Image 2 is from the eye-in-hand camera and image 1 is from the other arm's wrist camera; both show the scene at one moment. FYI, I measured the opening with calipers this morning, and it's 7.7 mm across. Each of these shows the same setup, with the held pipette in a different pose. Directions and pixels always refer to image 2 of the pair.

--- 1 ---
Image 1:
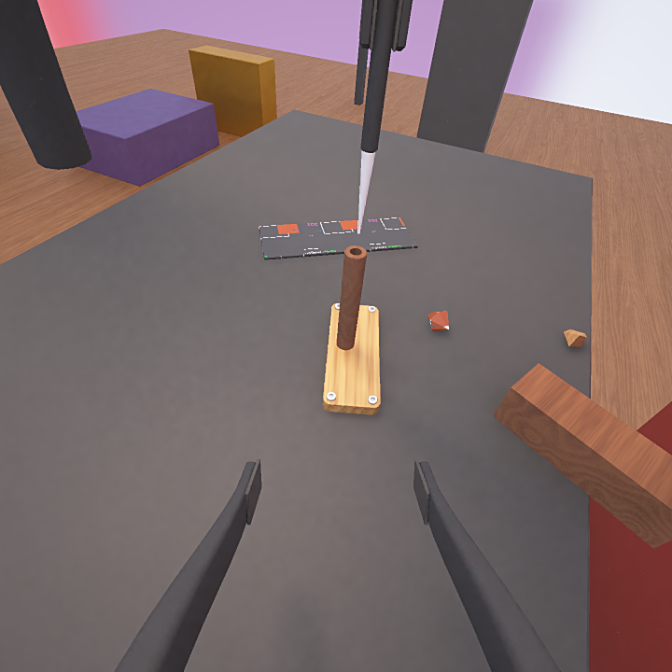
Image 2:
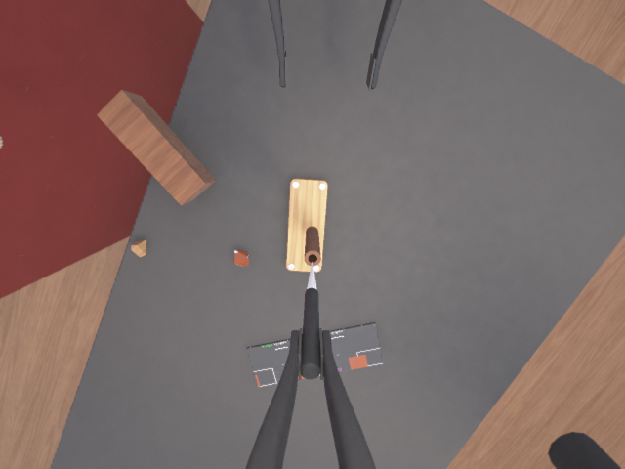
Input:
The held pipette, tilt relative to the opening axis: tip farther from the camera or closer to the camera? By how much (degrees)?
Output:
Closer, 4°
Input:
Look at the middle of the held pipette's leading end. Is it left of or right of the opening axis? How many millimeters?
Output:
Left, 0.2 mm
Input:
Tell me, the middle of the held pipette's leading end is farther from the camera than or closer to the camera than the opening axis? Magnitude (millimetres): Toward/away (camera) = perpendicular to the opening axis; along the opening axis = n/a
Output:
Closer, 1.6 mm
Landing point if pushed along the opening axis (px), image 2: (312,256)

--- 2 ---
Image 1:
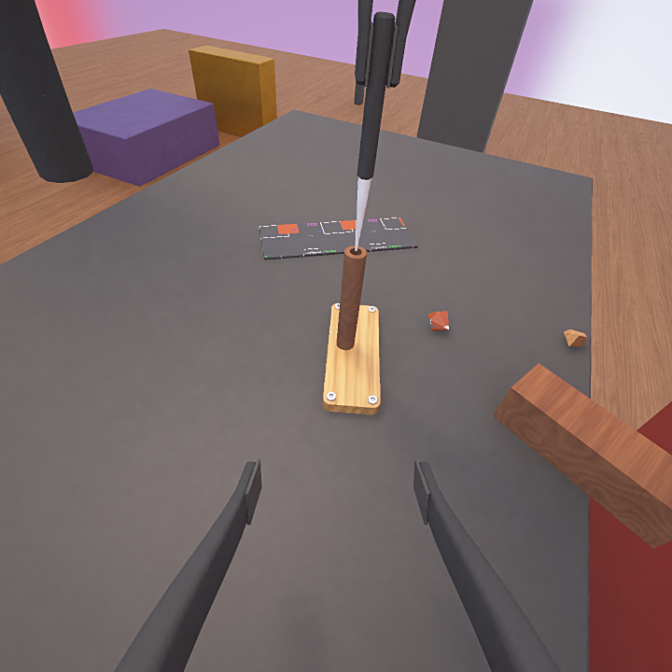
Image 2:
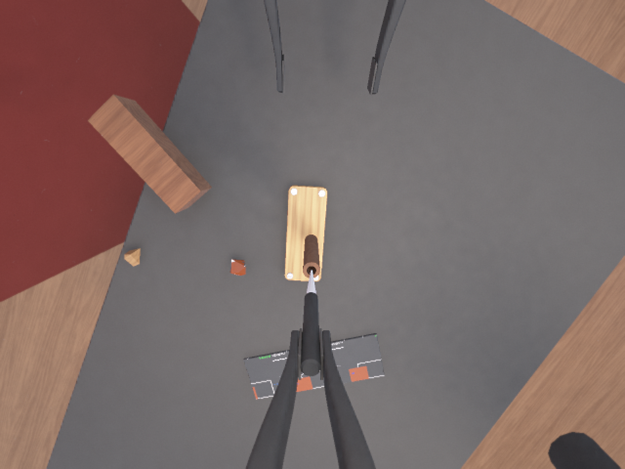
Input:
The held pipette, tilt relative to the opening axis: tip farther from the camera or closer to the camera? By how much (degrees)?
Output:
0°
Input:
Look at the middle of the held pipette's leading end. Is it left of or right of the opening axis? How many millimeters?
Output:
0.0 mm
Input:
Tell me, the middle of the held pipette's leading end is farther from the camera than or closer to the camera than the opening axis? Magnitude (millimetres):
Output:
0.0 mm
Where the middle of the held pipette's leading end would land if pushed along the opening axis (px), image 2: (311,270)

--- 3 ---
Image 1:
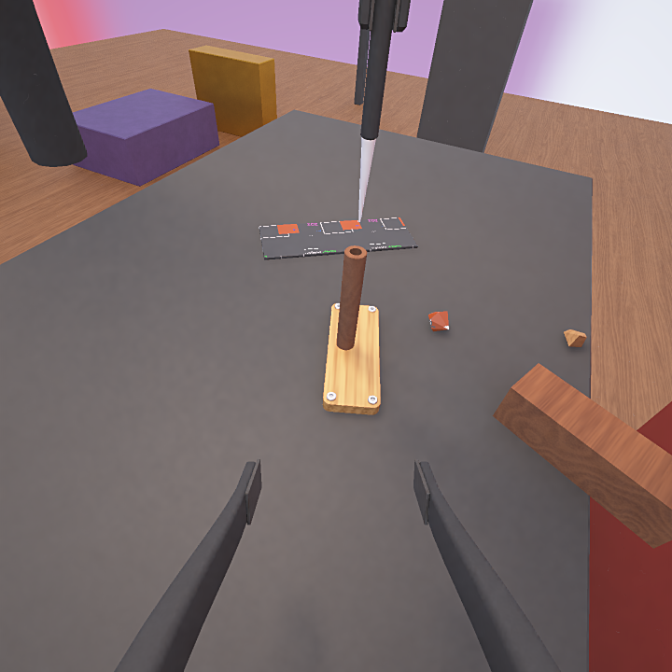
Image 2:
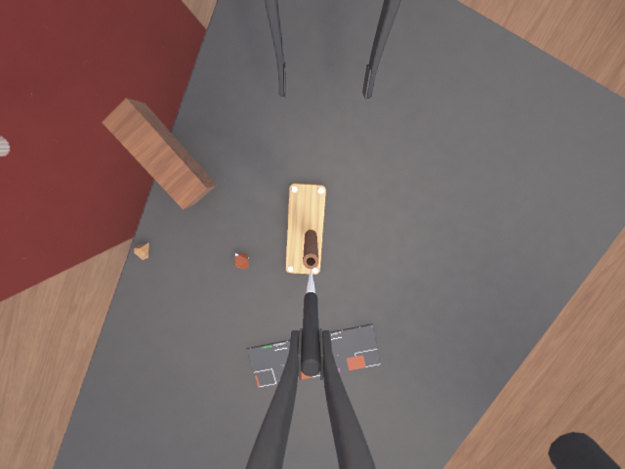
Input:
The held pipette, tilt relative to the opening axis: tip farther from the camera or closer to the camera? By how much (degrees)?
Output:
0°
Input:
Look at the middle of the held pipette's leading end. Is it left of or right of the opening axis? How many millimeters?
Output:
0.0 mm
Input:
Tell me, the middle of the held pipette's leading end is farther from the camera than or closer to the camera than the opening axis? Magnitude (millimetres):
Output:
0.0 mm
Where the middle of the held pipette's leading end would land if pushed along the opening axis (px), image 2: (310,261)

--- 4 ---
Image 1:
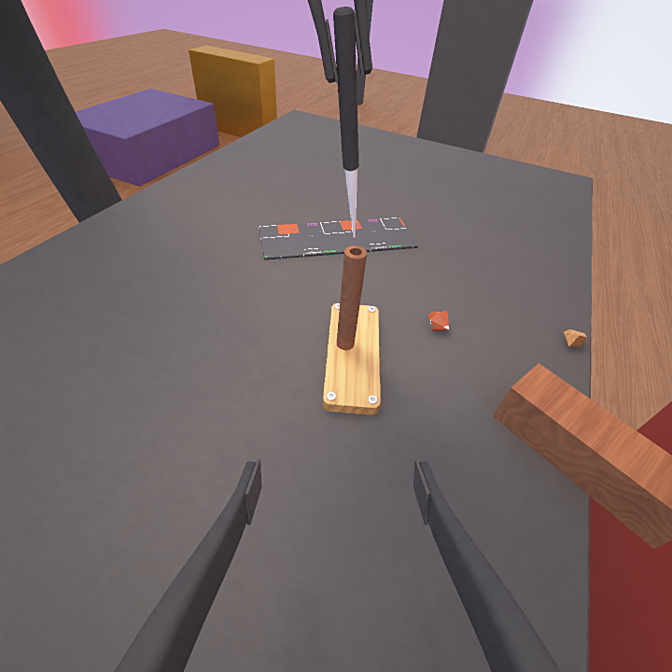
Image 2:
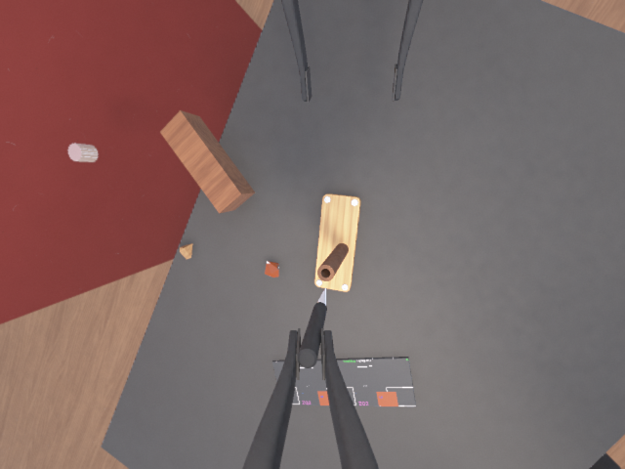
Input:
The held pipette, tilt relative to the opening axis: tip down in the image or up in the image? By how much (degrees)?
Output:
Down, 5°
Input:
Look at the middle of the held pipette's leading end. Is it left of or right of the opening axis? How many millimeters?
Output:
Right, 0.5 mm
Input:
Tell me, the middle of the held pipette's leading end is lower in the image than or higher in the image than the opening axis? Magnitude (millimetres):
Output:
Lower, 12.4 mm
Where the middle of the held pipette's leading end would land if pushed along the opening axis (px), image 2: (326,288)

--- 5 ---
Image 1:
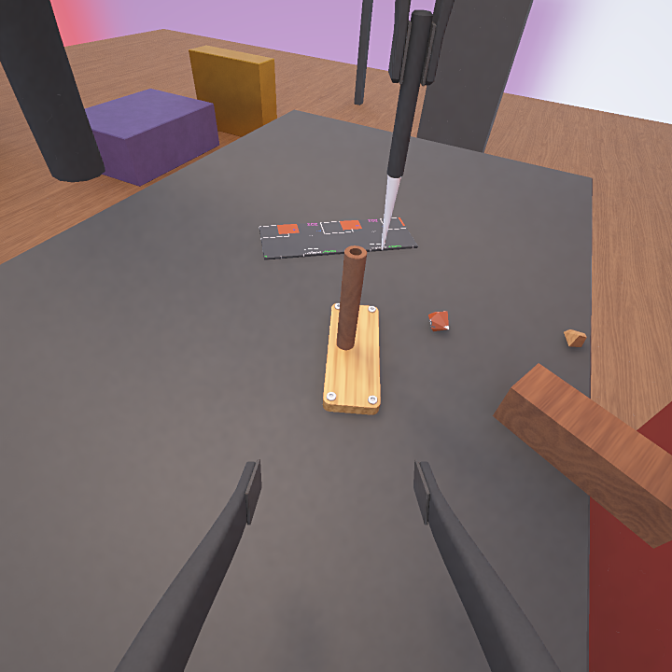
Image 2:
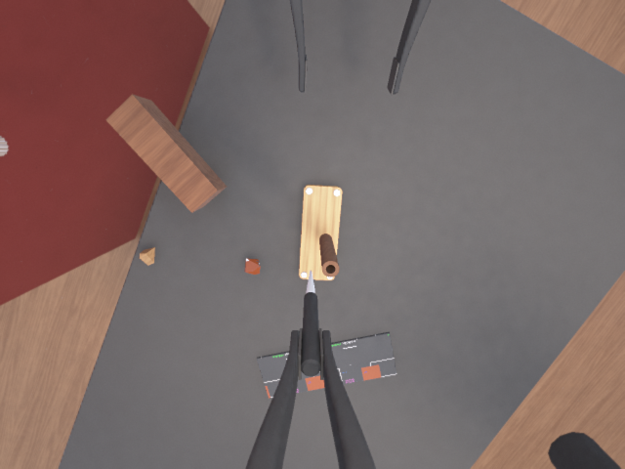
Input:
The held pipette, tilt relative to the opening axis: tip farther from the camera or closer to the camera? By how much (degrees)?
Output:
0°
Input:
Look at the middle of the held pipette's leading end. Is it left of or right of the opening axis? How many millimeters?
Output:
Left, 15.9 mm
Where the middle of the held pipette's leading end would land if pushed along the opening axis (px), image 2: (310,269)
